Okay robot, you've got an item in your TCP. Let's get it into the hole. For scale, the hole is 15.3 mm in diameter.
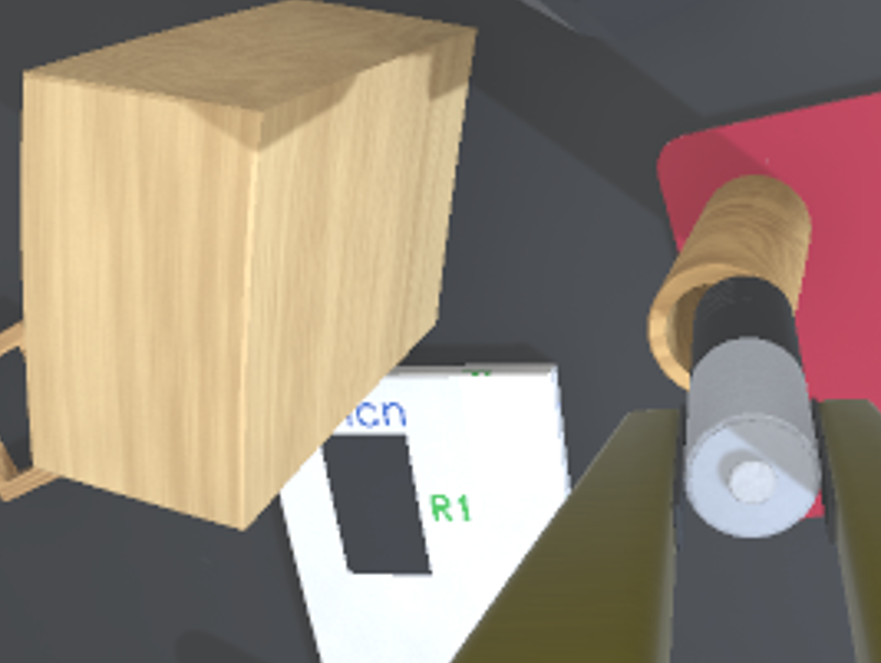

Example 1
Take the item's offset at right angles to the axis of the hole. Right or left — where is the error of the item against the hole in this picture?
Right

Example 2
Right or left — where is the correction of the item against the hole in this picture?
Left

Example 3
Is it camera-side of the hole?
Yes.

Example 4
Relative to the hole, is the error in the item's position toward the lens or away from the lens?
Toward the lens

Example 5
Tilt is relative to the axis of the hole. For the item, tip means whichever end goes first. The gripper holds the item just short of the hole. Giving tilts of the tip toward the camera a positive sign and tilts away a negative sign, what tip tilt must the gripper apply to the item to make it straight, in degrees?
+3°

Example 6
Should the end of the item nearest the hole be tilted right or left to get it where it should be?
right

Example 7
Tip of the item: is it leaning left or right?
Left.
